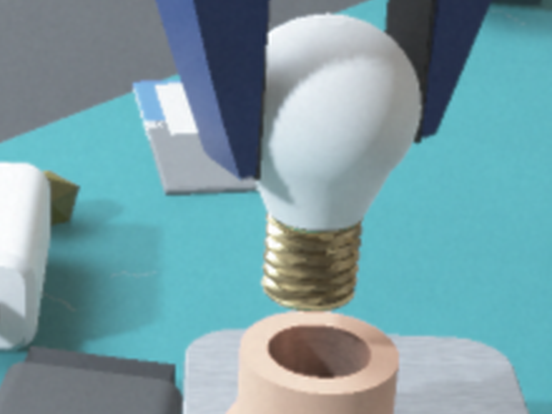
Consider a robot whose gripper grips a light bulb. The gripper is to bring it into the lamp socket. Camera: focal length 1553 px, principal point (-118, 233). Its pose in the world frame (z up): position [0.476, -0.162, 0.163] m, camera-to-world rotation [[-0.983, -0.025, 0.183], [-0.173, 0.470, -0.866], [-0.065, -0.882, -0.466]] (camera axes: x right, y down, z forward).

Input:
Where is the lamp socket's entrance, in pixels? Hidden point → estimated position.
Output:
(318, 350)

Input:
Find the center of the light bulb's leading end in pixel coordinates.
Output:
(308, 290)

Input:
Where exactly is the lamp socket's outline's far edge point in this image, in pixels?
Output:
(320, 324)

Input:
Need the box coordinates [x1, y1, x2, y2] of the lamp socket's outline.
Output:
[267, 324, 371, 378]

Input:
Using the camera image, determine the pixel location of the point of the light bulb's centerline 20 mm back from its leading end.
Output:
(318, 170)

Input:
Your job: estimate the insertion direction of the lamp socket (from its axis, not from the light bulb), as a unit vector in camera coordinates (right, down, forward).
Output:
[0.06, 0.88, 0.47]

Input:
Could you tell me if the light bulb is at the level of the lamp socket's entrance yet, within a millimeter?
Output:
No

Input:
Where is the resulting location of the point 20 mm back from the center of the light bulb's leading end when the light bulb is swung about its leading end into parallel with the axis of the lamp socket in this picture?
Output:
(317, 171)

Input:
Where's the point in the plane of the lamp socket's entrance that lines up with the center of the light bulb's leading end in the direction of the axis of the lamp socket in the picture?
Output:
(304, 340)

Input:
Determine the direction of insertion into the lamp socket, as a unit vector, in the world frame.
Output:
[0.00, 0.00, -1.00]

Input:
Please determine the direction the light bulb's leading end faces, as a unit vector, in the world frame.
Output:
[0.01, 0.00, -1.00]

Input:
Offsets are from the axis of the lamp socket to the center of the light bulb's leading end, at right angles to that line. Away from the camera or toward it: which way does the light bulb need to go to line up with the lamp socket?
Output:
toward

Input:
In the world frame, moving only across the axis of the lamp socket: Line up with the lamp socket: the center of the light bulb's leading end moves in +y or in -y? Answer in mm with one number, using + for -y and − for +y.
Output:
-3.0

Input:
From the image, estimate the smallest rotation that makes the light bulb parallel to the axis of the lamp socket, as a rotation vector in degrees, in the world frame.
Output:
[0, 1, 0]
